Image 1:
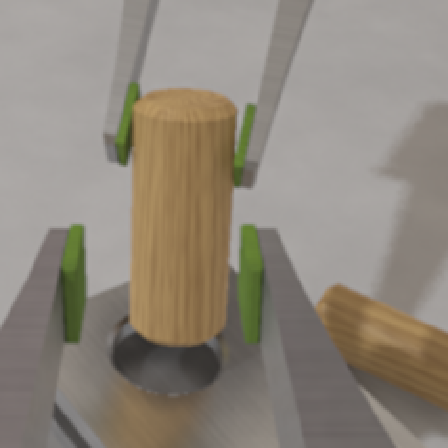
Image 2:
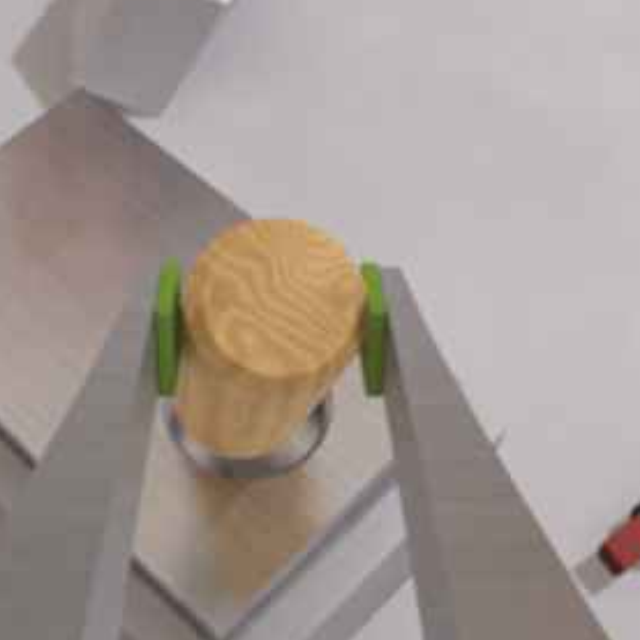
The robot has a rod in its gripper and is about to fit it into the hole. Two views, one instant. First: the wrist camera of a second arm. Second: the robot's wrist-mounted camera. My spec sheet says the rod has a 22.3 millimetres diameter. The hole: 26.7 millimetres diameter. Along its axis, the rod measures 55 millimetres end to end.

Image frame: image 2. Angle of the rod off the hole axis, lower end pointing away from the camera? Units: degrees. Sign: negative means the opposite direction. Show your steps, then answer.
Lower end at [238, 392]
50 mm back along its center line: [275, 310]
If it were straight, that would be at [229, 210]
The difference has a component of 92.5 px towards the camera
At about 6.63 px/mm, that's 92.5 / 6.63 = 14.0 mm
Its top leans asin(14.0 / 50) = 16° that way, so its lower end points away from the camera
Answer: 16
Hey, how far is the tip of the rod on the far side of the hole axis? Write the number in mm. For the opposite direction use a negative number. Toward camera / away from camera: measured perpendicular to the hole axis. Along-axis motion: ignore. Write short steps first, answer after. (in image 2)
Image 2: lower end at [238, 392], hole at [247, 402]
Image 1: lower end at [177, 327], hole at [167, 348]
Let g be the gap along the axis, d the offset away from image 2's camera, and s the offset to the right in image 2
s ≈ -1.4 mm
In image 2 it looks 1.6 mm out along the axis: 0.46 g + 0.89 d + 0.01 s = 1.6
In image 1 it looks 5.2 mm out along the axis: 0.71 g - 0.71 d + 0.03 s = 5.2
Solving: g = 6.1 mm, d = -1.3 mm
Answer: -1.3
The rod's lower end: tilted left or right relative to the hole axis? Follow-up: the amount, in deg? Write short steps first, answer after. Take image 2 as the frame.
Lower end at [238, 392]
50 mm back along its center line: [275, 310]
If it were straight, that would be at [229, 210]
The difference has a component of 41.0 px right
At about 8.03 px/mm, that's 41.0 / 8.03 = 5.1 mm
Its top leans asin(5.1 / 50) = 6° that way, so its lower end points left
Answer: Left, 6 deg
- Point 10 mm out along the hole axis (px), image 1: [172, 318]
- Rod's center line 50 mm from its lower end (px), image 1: [185, 119]
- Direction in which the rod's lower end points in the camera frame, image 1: [-0.03, 0.92, 0.40]
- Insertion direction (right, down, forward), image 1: [-0.09, 0.76, 0.65]
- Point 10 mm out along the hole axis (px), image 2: [246, 374]
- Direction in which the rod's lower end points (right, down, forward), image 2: [-0.12, 0.27, 0.96]
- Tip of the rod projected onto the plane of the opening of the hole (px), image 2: [239, 409]
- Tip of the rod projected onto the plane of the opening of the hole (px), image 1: [174, 346]
